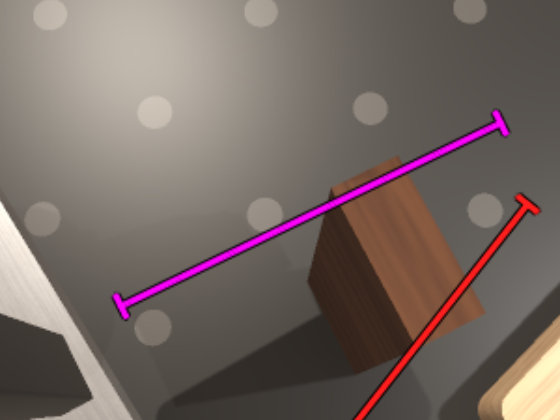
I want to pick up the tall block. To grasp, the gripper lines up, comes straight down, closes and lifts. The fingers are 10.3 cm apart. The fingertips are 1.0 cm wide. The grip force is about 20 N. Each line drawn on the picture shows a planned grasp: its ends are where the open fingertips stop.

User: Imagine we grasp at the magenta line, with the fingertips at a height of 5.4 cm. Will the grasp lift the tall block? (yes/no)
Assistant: no
